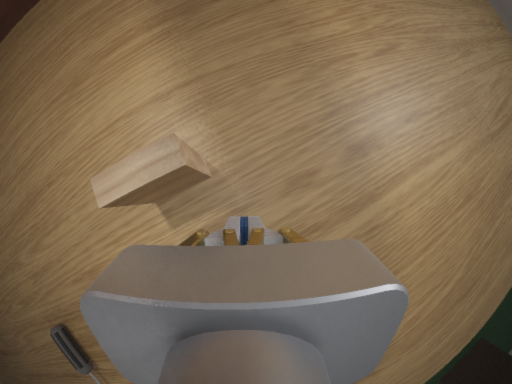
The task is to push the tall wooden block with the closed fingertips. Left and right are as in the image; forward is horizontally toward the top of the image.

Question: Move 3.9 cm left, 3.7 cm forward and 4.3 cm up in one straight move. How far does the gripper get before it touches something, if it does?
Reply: About 4.0 cm

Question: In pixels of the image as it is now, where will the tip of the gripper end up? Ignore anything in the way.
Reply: [162, 168]

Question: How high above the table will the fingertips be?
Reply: 5.5 cm

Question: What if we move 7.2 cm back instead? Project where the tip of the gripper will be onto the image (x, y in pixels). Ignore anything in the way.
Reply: [245, 323]
